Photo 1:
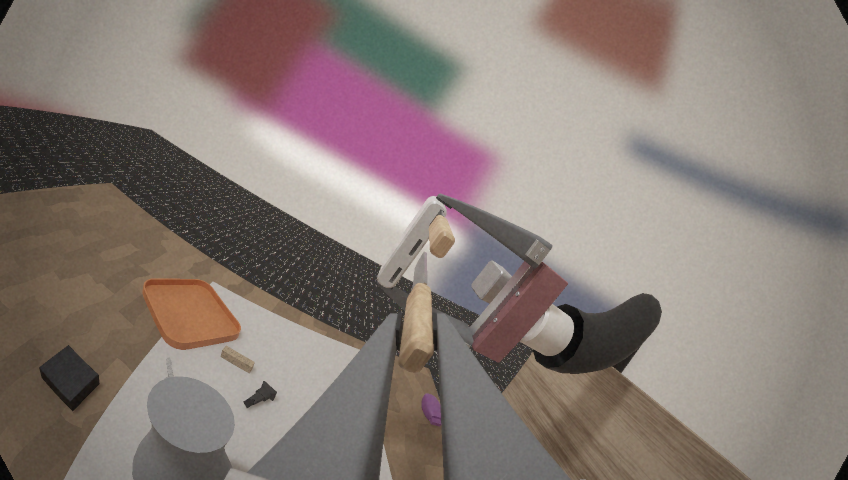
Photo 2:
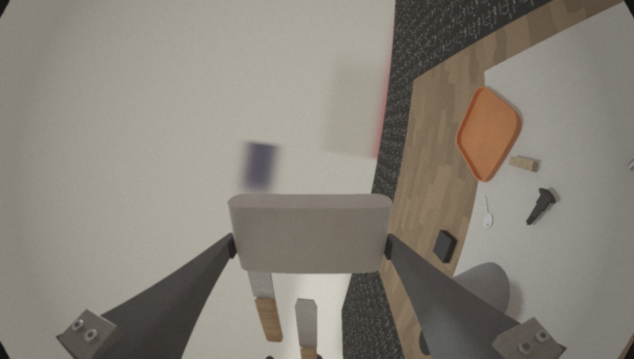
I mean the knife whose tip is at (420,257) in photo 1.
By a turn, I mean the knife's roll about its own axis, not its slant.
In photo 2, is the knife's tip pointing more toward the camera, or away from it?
Toward
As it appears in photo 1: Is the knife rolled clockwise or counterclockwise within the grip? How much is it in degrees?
30° clockwise
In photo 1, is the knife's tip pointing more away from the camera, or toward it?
Away
